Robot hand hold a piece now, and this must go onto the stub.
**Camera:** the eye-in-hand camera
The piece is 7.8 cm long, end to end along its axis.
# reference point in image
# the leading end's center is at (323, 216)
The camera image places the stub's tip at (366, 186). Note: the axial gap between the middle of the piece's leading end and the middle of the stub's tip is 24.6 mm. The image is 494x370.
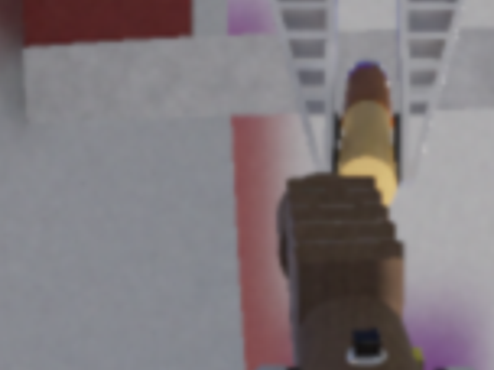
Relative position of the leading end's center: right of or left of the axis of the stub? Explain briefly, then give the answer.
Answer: Leading end at (323, 216), stub at (366, 186)
Gap along the axis ≈ 24.6 mm
Pushed straight on, it lands at (329, 178)
Its miss has a component of 37.0 px left
Scale that way ≈ 4.32 px/mm
Offset = 37.0 / 4.32 = 8.6 mm
=> left
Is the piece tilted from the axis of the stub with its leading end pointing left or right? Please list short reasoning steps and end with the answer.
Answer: Leading end at (323, 216)
50 mm back along its center line: (349, 334)
If it were straight, that would be at (306, 335)
The difference has a component of 43.0 px right
At about 6.73 px/mm, that's 43.0 / 6.73 = 6.4 mm
Its rear end leans asin(6.4 / 50) = 7° that way, so its leading end points left
=> left
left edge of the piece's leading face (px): (276, 214)
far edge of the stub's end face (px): (363, 214)
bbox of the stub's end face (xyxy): [336, 157, 395, 214]
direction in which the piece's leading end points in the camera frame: [-0.10, -0.29, 0.95]
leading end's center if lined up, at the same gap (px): (365, 225)
